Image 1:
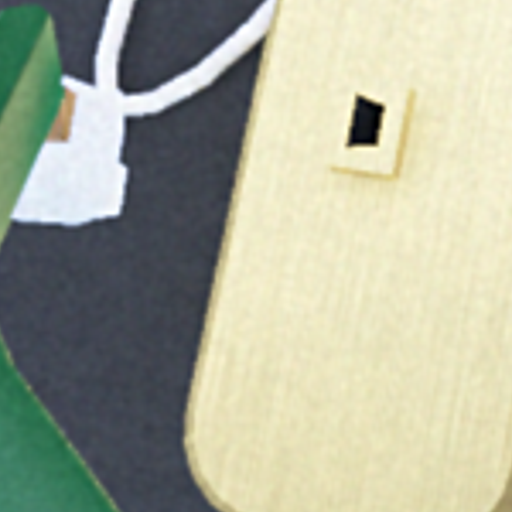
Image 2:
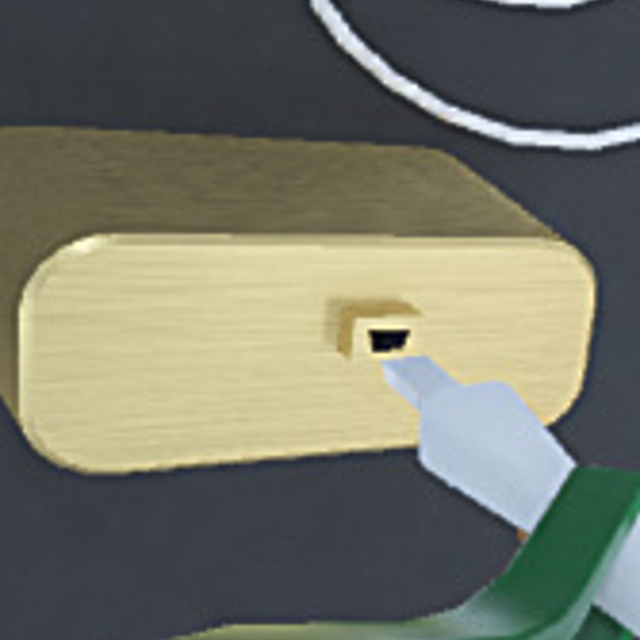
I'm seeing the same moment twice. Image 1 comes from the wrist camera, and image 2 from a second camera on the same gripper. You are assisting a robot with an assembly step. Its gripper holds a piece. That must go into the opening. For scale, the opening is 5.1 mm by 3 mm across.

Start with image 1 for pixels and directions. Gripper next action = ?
Swing the piece's rear end 2° toward the bottom of the picture, pivoting on its leading end. Twist it 4° clockwise, as seen from its rear end. Shift the piece 14 mm to the right and 11 mm toward the top of the picture. Then guide it straight in.
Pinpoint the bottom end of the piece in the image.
(106, 190)
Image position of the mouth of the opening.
(366, 122)
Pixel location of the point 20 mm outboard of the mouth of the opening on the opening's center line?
(327, 81)
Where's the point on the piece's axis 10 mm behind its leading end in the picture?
(70, 165)
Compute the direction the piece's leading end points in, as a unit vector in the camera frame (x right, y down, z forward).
[0.00, 0.31, 0.95]
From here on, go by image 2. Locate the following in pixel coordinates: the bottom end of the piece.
(402, 367)
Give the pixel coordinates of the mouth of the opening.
(388, 340)
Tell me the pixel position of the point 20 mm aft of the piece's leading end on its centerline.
(497, 452)
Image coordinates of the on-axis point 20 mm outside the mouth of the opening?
(458, 408)
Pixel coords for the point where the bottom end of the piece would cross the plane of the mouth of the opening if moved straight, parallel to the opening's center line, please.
(283, 250)
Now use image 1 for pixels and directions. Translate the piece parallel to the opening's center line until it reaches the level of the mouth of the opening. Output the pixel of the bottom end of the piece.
(207, 243)
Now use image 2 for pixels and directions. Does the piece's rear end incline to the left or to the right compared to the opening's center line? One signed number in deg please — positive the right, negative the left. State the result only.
2
